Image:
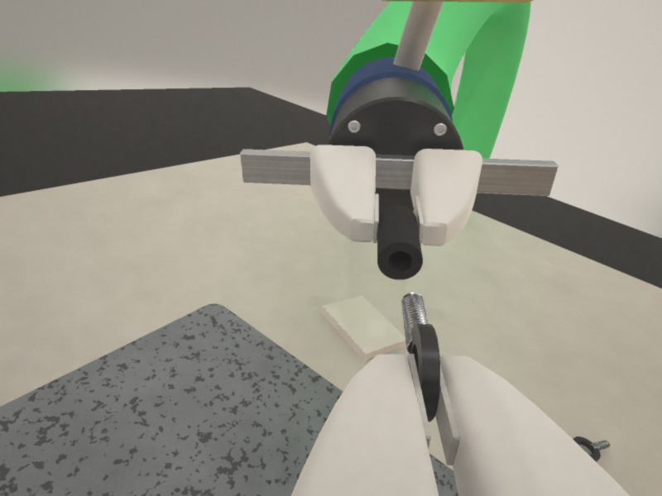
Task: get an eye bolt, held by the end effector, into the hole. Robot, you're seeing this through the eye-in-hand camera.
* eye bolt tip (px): (412, 300)
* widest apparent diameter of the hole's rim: 25 px
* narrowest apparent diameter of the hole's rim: 20 px
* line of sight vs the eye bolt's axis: 39 degrees
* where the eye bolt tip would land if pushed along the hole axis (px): (409, 276)
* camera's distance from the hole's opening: 12.3 cm
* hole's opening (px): (400, 261)
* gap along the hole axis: 11.0 mm
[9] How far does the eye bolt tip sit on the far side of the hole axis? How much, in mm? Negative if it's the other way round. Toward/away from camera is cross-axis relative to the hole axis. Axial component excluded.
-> 5.5
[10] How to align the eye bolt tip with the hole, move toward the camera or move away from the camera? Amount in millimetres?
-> 5.5 mm toward
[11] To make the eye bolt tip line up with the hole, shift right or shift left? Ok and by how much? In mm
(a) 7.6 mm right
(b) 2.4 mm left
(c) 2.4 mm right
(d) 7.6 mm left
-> b
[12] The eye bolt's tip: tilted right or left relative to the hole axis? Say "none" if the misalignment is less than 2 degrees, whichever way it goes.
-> none
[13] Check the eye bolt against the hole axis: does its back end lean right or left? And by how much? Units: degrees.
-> 1 degree right
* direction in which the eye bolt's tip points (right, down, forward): [0.07, -0.53, 0.84]
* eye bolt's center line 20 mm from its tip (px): (420, 356)
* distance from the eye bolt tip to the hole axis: 6.0 mm
